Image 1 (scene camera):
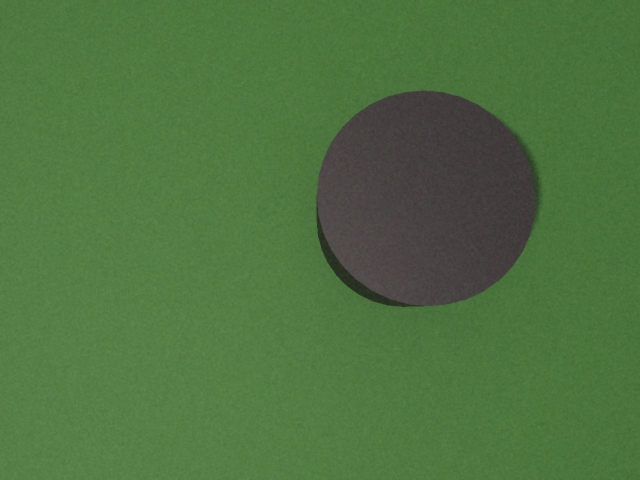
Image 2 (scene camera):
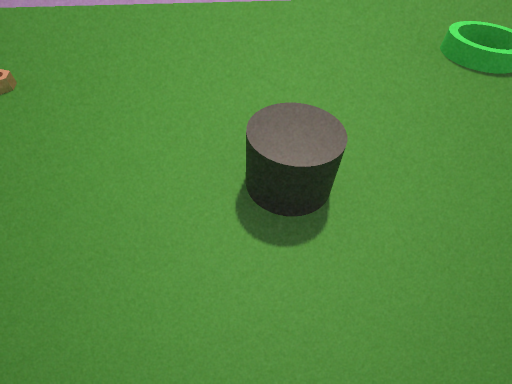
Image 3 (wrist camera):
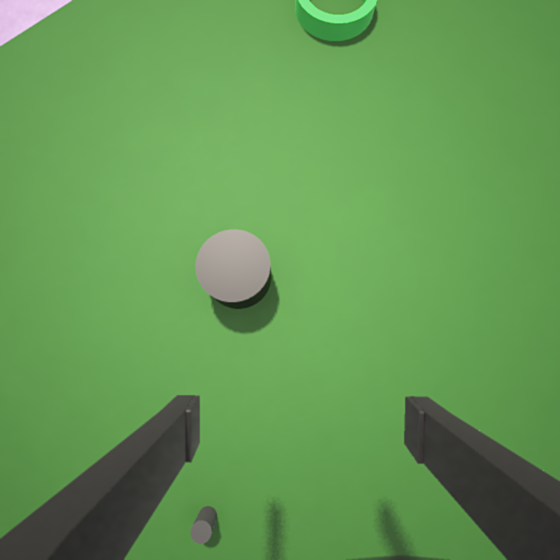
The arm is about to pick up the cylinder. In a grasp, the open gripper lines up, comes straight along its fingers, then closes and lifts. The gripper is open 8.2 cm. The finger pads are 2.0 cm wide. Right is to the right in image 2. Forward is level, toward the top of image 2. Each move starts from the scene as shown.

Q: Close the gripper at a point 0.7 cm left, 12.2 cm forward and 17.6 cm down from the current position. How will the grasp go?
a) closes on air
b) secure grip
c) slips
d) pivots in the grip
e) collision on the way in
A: e

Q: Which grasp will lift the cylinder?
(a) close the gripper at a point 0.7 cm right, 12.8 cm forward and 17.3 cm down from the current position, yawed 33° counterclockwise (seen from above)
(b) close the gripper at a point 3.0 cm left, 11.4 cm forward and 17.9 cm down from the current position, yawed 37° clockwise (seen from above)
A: (a)

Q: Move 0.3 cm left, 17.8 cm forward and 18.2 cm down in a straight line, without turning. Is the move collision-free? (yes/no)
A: no

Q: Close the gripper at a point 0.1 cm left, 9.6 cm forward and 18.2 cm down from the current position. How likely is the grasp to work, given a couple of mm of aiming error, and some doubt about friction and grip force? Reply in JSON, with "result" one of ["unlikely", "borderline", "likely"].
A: {"result": "borderline"}

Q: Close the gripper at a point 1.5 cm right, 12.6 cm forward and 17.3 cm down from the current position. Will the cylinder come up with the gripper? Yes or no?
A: Yes

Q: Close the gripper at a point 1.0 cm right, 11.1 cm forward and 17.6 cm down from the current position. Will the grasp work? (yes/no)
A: yes

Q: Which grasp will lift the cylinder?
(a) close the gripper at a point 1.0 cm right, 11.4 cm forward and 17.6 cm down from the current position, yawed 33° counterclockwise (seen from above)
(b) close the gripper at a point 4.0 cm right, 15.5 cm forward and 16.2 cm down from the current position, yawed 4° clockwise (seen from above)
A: (a)

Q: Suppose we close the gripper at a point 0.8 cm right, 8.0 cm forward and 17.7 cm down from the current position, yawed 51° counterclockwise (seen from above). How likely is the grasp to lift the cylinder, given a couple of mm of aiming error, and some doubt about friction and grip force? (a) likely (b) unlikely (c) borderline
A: b

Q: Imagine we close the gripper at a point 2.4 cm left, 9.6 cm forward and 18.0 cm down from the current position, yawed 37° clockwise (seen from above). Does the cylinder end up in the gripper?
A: No
